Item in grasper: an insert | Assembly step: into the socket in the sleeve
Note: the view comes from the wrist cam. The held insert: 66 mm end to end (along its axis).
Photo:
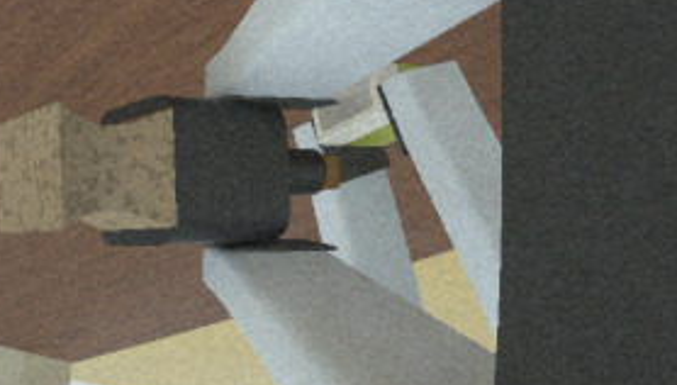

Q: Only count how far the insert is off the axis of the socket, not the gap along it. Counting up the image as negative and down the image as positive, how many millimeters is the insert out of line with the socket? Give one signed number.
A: +17 mm

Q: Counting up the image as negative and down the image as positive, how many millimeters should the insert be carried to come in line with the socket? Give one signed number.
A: -17 mm

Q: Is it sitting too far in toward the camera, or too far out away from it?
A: Too far in toward the camera

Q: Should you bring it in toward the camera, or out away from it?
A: Out away from it

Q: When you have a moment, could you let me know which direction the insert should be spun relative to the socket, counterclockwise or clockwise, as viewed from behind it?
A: Counterclockwise

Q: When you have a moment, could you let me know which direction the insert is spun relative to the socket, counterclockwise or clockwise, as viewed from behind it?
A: Clockwise

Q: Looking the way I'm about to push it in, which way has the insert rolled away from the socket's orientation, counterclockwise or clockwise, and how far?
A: Clockwise, 11°.

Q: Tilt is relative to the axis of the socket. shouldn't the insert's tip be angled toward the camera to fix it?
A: yes

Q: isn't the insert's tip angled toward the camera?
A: no

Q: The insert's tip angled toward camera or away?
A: away

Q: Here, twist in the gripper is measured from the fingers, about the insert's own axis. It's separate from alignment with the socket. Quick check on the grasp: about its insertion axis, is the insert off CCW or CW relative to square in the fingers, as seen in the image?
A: CCW

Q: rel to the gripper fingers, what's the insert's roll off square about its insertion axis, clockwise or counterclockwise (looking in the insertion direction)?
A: counterclockwise
